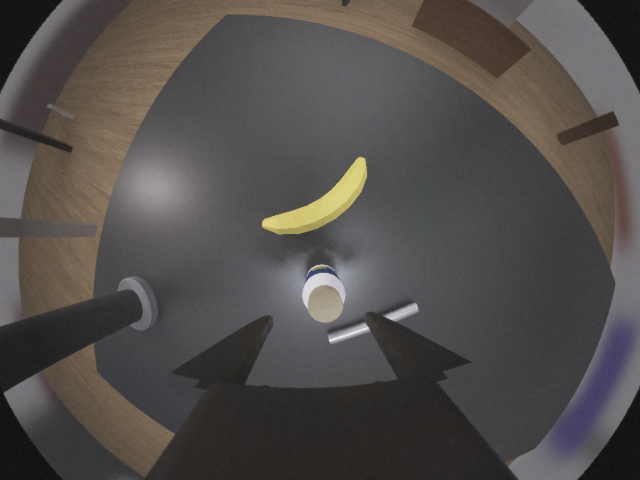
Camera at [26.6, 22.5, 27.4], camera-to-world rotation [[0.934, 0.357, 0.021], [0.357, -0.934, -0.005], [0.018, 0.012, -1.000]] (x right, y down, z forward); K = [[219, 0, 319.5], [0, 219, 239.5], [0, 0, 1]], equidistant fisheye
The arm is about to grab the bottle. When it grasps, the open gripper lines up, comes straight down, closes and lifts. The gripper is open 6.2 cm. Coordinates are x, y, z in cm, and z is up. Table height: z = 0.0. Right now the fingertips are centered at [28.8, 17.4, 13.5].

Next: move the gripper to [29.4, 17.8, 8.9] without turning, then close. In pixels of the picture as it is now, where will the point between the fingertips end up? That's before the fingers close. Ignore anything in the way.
[326, 299]

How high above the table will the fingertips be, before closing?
8.9 cm

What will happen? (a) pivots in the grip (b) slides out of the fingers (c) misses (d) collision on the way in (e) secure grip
e

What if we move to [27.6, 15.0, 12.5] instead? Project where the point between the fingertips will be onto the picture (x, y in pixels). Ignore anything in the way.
[292, 337]

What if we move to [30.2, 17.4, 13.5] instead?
[338, 326]

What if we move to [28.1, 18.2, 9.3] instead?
[314, 291]

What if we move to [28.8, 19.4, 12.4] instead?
[328, 290]

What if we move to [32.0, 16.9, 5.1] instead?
[344, 305]

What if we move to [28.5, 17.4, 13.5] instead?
[315, 319]

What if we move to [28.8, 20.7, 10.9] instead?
[334, 269]

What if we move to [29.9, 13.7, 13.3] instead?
[315, 366]
